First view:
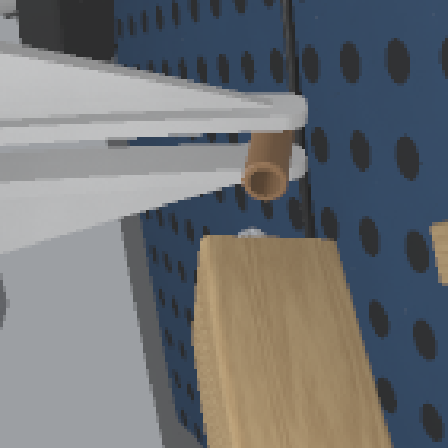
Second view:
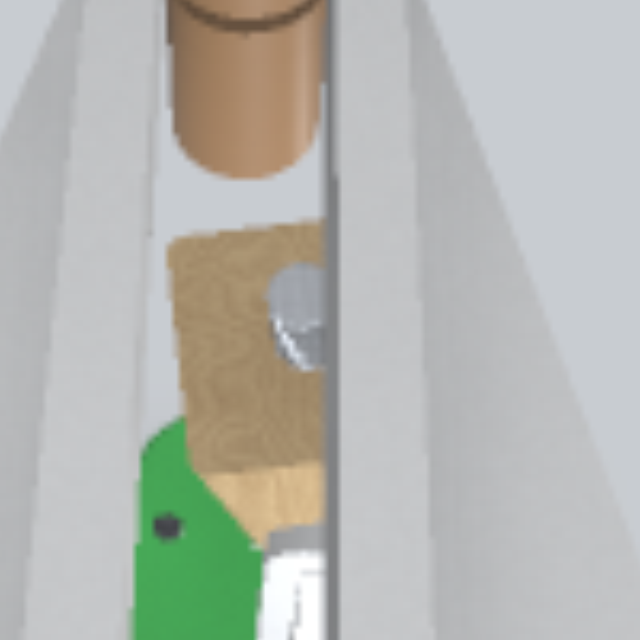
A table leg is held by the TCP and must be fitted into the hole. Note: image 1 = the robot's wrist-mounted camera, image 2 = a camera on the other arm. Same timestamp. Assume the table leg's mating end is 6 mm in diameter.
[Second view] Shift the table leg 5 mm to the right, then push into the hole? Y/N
No. That move goes the wrong way. Tilt the table leg's rear end 3° to the left and 12° toward the viewer, pivoting on its leading end. Move the table leg 5 mm to the left. Then slide it straight in.
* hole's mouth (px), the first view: (264,182)
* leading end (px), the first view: (251,240)
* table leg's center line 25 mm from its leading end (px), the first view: (267,320)
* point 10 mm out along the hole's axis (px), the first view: (260,208)
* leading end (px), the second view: (302,294)
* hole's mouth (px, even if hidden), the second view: (245,121)
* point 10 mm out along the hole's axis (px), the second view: (244,190)
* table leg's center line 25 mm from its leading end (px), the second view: (309,358)
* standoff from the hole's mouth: 28 mm
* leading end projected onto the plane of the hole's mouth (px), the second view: (314,122)
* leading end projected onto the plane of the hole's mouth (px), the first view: (264,164)
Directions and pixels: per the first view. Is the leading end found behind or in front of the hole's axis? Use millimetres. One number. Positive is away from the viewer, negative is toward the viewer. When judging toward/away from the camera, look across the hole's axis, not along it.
-5
